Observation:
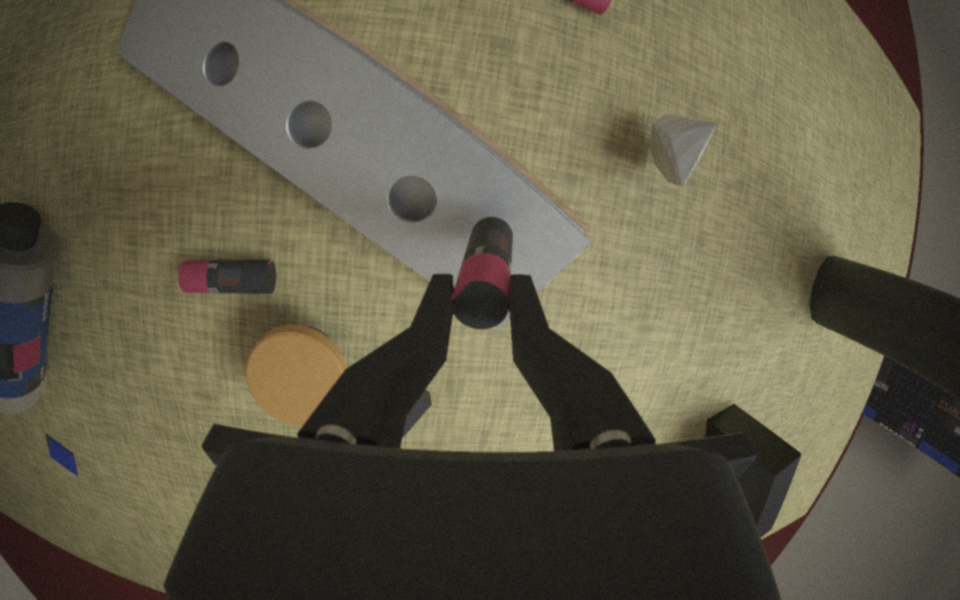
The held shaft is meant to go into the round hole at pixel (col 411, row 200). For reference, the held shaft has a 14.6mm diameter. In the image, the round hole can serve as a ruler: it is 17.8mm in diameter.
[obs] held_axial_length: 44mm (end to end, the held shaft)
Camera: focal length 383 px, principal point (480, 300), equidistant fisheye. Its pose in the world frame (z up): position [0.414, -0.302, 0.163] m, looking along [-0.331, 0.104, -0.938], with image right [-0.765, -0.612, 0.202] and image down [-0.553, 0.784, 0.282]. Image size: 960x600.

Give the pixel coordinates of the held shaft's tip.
(492, 236)
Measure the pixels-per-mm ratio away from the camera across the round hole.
2.6
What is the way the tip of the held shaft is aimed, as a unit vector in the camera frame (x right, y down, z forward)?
[0.10, -0.54, 0.84]
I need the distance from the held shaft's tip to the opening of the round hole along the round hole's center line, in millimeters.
10
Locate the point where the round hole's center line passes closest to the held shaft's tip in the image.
(406, 208)
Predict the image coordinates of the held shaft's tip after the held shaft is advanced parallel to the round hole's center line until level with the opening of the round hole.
(491, 226)
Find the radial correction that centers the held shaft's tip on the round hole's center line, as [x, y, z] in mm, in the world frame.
[29.0, 10.4, -3.8]
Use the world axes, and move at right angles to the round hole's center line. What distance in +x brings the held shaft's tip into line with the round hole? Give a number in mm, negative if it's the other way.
29
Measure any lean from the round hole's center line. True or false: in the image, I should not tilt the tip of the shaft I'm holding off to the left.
False
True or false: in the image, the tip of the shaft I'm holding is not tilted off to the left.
True
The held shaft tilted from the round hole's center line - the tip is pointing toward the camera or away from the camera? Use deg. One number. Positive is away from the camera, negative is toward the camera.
-1
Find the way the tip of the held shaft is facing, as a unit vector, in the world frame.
[-0.06, -0.39, -0.92]
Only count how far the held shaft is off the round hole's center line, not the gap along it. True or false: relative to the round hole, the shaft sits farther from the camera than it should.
True
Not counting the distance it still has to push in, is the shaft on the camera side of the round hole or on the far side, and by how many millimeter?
On the far side, 2 mm.
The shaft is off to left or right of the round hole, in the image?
Right
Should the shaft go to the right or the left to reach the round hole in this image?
The left
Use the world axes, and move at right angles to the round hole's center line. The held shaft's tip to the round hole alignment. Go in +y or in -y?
+y
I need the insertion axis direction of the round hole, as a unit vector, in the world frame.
[0.00, -0.35, -0.94]
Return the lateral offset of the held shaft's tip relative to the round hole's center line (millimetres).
31
